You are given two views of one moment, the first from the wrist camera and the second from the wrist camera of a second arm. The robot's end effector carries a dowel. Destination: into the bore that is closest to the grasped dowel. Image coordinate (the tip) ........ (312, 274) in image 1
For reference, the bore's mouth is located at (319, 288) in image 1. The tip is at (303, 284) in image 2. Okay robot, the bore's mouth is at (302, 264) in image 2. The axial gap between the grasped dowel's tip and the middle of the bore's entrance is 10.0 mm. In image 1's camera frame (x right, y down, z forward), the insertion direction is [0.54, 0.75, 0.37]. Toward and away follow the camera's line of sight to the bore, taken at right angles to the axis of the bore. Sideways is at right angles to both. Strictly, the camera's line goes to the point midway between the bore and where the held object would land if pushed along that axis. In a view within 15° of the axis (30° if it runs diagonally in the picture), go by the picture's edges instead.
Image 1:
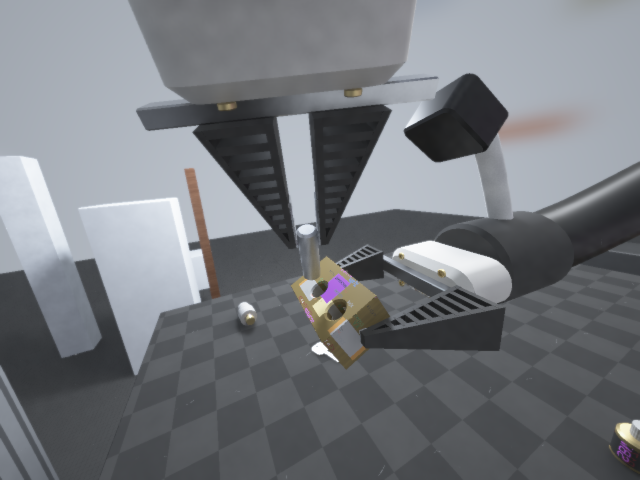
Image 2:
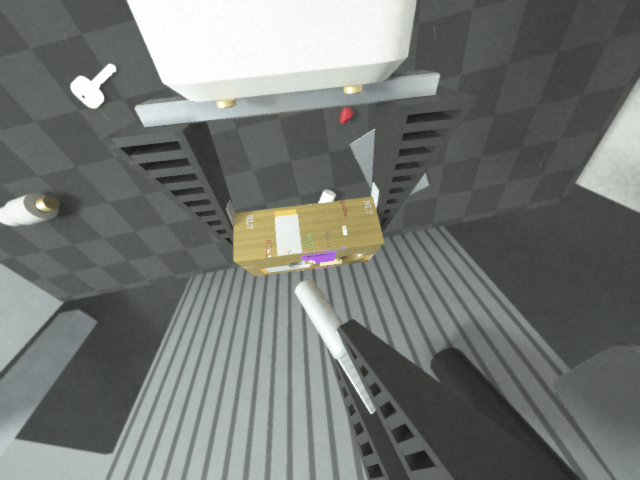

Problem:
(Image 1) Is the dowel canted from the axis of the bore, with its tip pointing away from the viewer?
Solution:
Yes
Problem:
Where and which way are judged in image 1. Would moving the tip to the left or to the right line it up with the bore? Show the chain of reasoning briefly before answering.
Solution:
Tip at (312, 274), bore at (319, 288)
Gap along the axis ≈ 10.0 mm
Pushed straight in, it lands at (321, 286)
Its miss has a component of 3.3 px to the right
Scale that way ≈ 1.73 px/mm
Offset = 3.3 / 1.73 = 1.9 mm
Answer: Left
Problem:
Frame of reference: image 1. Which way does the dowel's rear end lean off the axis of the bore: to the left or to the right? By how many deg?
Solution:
19 degrees right
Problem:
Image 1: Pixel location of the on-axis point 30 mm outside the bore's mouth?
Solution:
(288, 251)
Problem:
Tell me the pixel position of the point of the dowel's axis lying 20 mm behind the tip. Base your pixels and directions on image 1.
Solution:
(308, 249)
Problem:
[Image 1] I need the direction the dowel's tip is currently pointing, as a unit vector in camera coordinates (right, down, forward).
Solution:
[0.08, 0.75, 0.66]
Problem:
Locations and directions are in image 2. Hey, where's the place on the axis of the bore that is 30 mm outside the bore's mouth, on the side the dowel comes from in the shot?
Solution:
(309, 332)
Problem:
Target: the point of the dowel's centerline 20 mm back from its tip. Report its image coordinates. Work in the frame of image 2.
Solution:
(327, 322)
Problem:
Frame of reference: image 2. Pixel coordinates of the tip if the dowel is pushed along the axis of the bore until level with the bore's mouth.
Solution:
(301, 263)
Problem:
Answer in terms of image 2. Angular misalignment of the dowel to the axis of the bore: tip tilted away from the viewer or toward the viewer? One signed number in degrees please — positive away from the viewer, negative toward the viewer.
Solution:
22
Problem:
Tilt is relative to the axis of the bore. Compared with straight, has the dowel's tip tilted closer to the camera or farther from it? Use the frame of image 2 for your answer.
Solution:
Farther from the camera.
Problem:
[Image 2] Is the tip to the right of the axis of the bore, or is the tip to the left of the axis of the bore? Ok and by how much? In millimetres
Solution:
0.4 mm left
